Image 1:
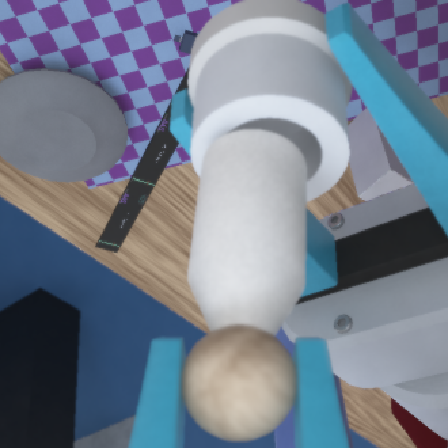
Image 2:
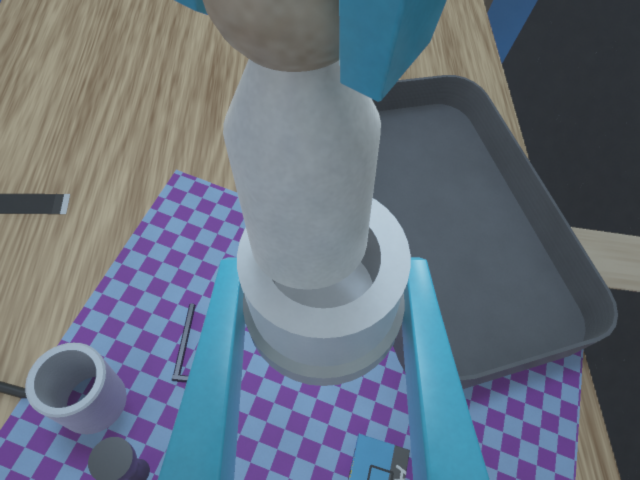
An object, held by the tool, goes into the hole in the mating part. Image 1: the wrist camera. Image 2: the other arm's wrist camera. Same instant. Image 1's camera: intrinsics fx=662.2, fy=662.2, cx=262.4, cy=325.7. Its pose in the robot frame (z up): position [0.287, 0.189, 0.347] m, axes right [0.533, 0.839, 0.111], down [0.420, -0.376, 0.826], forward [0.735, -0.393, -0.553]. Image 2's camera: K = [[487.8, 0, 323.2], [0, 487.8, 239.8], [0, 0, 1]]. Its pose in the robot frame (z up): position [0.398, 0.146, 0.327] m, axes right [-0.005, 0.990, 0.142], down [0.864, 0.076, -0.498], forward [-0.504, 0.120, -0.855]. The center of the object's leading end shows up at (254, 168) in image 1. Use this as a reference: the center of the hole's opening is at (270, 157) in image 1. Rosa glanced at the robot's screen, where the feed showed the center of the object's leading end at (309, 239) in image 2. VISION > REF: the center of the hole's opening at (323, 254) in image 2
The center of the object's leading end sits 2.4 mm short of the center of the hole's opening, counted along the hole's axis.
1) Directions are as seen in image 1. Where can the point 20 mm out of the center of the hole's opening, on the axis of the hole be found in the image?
(269, 250)

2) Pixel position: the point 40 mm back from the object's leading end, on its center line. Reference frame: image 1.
(240, 371)

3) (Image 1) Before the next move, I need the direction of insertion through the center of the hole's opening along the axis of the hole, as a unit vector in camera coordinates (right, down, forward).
[0.01, -0.87, 0.49]

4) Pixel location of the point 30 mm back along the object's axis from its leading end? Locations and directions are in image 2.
(299, 83)

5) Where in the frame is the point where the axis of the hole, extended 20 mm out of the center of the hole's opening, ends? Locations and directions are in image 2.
(323, 178)

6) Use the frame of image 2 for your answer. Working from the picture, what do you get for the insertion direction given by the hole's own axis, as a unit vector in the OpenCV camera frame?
[0.00, 0.50, 0.87]

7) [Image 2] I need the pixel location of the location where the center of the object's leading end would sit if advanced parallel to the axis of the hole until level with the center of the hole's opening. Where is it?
(309, 246)

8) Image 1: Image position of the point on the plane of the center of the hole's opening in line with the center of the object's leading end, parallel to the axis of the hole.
(254, 157)

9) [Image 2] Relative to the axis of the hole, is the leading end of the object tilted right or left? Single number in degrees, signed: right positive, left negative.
0

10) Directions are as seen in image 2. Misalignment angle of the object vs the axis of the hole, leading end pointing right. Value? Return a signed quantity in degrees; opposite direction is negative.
0

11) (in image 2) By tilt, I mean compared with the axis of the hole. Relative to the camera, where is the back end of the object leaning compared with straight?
Away from the camera

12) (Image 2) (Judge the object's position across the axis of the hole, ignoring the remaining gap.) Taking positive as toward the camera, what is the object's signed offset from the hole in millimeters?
-1.5 mm

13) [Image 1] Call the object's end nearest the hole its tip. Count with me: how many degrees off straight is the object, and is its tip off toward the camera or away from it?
2 degrees, away from the camera.

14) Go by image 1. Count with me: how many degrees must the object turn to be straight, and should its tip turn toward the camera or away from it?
2 degrees, toward the camera.
